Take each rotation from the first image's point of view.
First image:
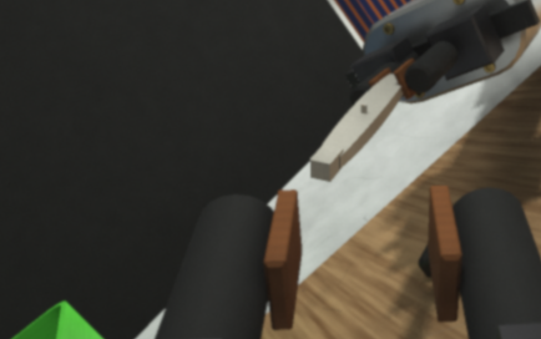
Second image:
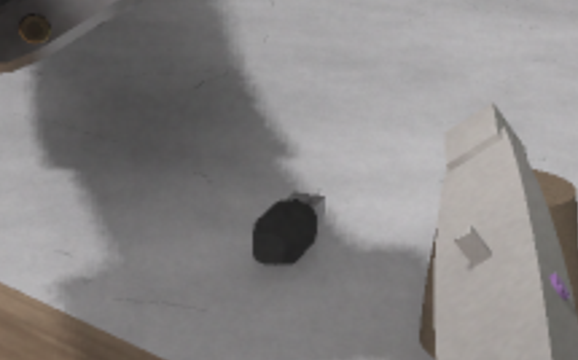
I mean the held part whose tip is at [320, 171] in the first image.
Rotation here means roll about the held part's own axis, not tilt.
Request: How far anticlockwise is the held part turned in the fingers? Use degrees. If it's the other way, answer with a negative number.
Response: -32
